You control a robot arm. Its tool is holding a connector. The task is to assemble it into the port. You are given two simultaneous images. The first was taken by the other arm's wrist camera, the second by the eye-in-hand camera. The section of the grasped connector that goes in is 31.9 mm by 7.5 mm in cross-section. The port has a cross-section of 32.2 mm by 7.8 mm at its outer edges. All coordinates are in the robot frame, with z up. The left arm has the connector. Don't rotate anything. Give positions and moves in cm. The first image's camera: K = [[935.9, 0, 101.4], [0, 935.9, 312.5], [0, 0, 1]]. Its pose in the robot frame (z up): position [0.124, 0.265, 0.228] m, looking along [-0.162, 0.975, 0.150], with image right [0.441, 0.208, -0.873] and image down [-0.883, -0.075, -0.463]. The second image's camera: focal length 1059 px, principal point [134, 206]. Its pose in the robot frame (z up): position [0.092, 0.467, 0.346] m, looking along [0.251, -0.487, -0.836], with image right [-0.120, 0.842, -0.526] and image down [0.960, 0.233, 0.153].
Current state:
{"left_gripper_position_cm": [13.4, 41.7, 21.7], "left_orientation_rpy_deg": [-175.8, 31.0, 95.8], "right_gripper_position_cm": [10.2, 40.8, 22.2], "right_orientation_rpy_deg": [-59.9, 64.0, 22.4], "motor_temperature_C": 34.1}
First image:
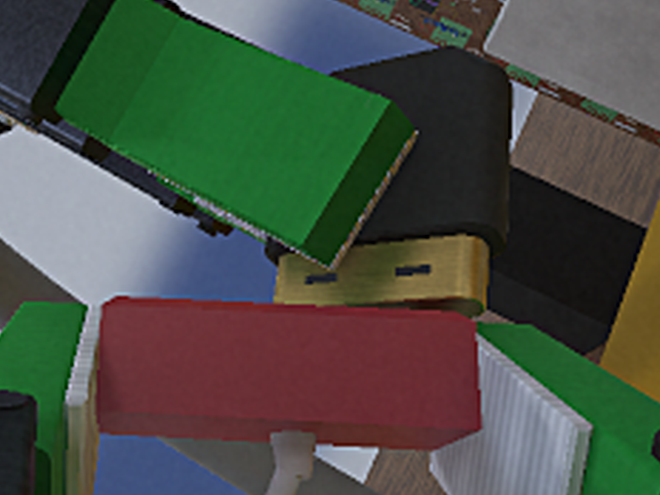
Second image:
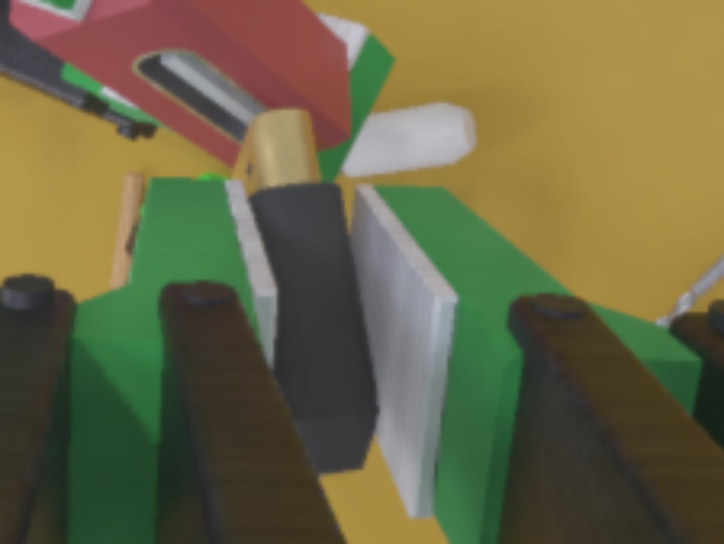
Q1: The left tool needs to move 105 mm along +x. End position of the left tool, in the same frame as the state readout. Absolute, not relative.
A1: [23.9, 41.7, 21.7]
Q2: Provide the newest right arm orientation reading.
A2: [-59.9, 64.0, 22.4]
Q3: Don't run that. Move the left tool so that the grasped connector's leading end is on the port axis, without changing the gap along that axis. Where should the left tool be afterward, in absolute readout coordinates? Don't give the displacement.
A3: [12.9, 41.5, 22.7]
